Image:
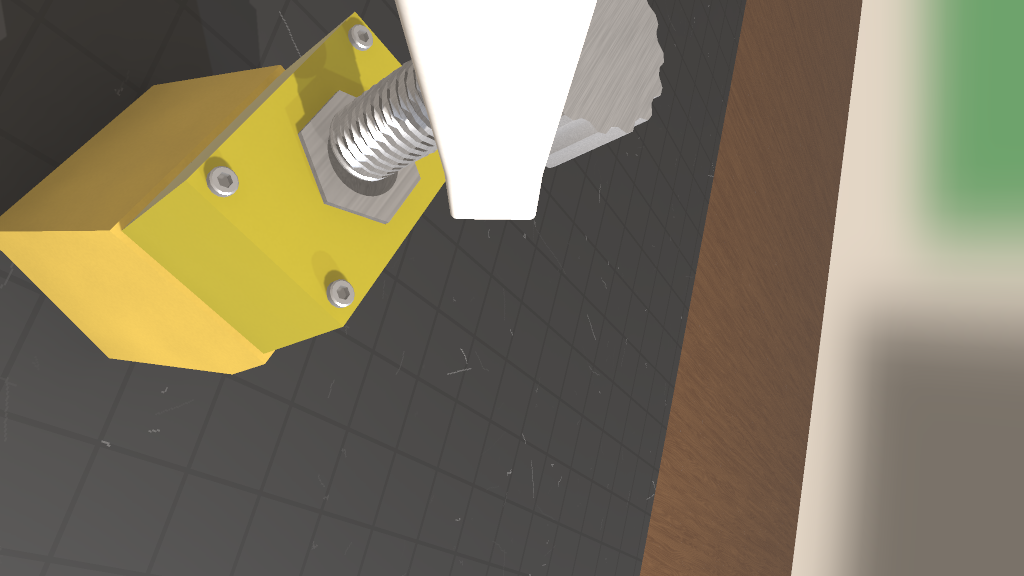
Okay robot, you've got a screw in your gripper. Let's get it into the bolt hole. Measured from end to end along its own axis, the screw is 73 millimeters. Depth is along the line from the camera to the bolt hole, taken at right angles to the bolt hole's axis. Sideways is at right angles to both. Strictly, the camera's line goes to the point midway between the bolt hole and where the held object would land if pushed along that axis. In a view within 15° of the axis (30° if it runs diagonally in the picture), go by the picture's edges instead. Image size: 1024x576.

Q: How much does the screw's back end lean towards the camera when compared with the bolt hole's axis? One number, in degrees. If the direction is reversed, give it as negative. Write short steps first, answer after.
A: If it were straight, the screw would be seen about 40° from end-on
It's seen about 40° from end-on
Its back end leans 40 - 40 = 0°
So: 0
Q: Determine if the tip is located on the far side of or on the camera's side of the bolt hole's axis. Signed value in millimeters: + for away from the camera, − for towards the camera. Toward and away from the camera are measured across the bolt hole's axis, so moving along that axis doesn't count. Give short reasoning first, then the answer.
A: Tip at (362, 144), bolt hole at (364, 156)
Gap along the axis ≈ 5.3 mm
Pushed straight in, it lands at (351, 151)
Its miss has a component of 8.3 px towards the camera
Scale that way ≈ 3.1 px/mm
Offset = 8.3 / 3.1 = 2.7 mm
So: -2.7
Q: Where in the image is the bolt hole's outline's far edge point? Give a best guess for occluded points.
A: (390, 140)
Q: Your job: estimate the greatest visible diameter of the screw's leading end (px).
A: 76
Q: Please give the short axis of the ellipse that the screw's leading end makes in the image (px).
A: 57
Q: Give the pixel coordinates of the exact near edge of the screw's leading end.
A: (337, 159)
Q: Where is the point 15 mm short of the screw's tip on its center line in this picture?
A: (398, 122)
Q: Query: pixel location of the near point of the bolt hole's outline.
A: (336, 173)
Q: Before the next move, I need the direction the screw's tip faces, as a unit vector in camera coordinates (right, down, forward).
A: [-0.67, 0.21, 0.71]
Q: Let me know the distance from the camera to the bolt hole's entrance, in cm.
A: 21.1 cm
